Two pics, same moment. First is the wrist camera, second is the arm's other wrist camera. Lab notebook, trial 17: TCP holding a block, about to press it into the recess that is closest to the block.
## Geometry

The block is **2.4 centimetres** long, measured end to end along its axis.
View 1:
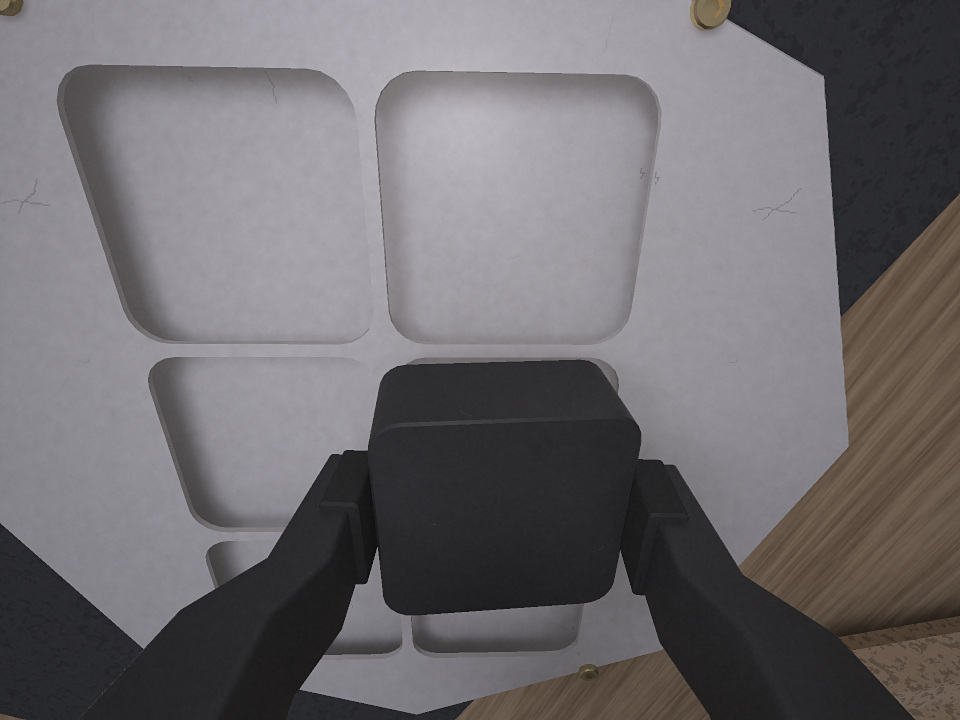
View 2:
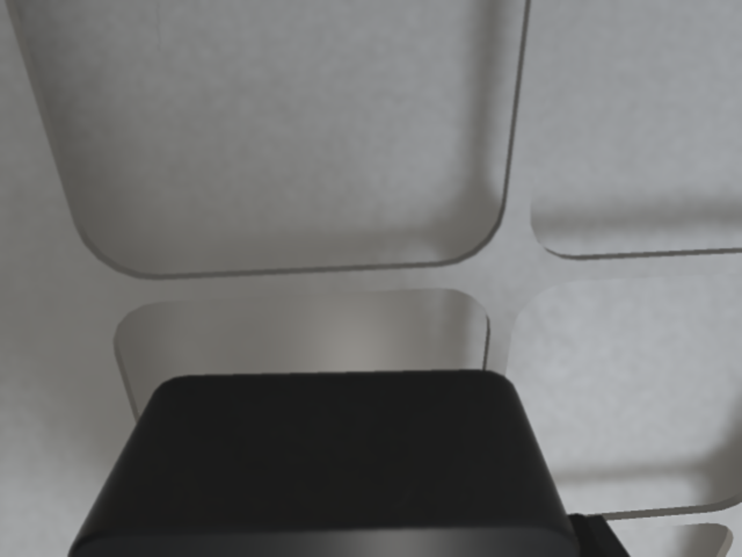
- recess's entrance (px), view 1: (504, 451)
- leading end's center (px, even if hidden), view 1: (491, 454)
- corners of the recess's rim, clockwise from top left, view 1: (391, 357), (623, 357), (596, 528), (404, 530)
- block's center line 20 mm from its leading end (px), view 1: (502, 513)
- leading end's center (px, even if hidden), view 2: (341, 498)
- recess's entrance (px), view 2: (315, 438)
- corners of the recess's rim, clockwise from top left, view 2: (99, 304), (496, 285), (466, 532), (177, 555)
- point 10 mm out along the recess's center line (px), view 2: (314, 488)
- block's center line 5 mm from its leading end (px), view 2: (339, 526)
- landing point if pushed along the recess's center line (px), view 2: (339, 459)
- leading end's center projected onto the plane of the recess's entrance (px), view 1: (490, 435)

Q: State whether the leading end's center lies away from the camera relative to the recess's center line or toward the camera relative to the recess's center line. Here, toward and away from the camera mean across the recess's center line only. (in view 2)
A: away

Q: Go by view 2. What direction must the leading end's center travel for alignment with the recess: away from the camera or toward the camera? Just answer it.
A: toward

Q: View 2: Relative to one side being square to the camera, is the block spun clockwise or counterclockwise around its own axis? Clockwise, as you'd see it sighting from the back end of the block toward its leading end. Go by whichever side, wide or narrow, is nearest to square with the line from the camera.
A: counterclockwise

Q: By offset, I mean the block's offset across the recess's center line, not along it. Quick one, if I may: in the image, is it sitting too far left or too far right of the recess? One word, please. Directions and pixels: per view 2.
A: right

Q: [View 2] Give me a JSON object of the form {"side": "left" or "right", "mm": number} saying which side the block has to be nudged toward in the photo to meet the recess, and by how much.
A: {"side": "left", "mm": 4.1}

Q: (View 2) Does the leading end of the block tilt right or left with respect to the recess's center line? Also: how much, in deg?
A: right, 4 degrees
